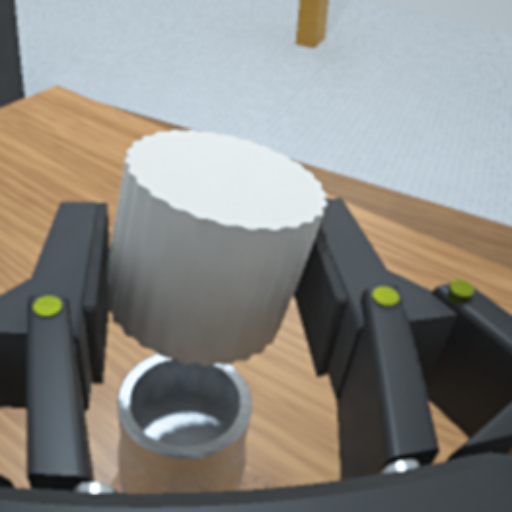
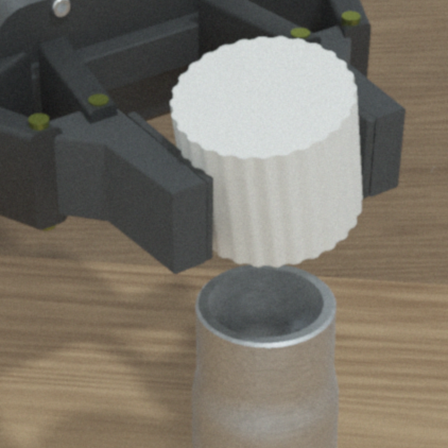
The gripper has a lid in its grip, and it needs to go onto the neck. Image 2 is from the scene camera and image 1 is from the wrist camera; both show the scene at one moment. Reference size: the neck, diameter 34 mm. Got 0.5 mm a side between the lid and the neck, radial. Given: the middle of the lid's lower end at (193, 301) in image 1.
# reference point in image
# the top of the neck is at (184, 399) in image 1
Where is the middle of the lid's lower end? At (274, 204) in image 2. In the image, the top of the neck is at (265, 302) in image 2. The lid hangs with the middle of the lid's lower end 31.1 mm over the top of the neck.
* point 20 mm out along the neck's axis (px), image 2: (266, 233)
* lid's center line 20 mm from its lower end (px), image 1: (214, 225)
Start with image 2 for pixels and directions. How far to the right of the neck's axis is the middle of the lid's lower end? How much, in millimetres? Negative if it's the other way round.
2
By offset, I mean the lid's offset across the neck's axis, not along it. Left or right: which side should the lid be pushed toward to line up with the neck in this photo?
left
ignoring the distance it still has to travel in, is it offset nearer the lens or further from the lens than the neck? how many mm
nearer the lens, 5 mm
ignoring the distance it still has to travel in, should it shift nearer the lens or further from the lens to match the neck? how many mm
further from the lens, 5 mm
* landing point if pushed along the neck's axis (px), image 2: (273, 313)
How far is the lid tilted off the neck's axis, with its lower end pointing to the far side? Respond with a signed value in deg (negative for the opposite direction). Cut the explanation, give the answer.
11
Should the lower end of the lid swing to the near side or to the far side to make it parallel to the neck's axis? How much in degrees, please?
11 degrees to the near side
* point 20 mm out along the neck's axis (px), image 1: (187, 350)
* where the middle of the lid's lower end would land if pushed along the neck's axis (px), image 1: (188, 383)
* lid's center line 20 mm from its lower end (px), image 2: (267, 137)
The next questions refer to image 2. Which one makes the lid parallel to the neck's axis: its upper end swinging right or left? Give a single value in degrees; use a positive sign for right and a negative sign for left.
5
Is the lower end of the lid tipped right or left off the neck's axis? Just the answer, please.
right
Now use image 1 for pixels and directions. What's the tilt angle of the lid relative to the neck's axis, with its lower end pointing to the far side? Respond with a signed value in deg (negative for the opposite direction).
-7
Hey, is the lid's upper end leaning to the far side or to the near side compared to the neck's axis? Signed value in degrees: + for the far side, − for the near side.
7
